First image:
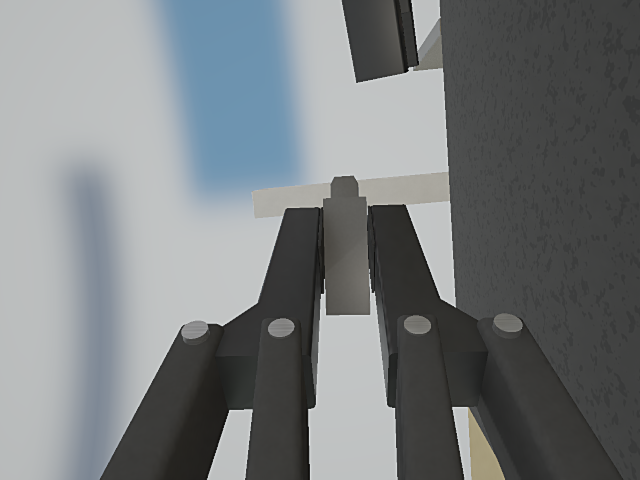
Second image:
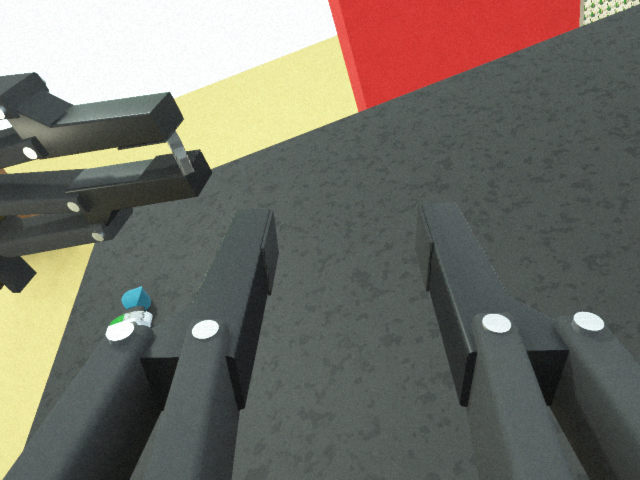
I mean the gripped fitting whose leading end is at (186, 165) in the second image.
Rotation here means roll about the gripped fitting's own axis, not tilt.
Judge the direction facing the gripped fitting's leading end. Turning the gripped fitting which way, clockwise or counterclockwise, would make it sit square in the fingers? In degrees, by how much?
counterclockwise, 4.9 degrees
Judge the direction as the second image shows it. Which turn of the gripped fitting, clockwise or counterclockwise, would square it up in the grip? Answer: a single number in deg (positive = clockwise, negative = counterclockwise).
-4.9
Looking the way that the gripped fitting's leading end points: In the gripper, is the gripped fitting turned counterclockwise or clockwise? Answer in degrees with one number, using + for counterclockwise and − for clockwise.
4.9
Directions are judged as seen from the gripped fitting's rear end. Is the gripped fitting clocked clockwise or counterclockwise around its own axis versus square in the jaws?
counterclockwise
